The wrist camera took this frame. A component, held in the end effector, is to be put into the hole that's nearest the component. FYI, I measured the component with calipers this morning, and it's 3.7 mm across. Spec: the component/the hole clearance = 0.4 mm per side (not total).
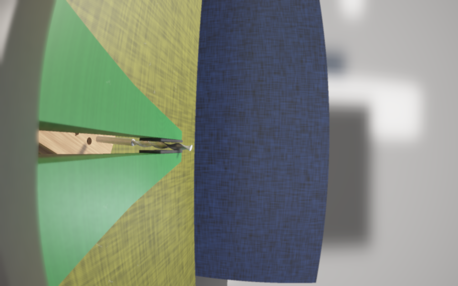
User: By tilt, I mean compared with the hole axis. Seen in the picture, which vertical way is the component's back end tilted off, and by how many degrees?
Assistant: Down, 3°
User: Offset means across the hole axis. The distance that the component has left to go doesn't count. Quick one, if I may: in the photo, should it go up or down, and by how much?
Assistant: Down, 1.3 mm
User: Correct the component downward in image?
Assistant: Yes
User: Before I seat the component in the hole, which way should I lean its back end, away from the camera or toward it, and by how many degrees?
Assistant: Away from the camera, by 3 degrees.
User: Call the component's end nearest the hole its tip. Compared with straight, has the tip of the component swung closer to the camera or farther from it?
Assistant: farther
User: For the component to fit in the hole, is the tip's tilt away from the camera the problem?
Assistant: Yes
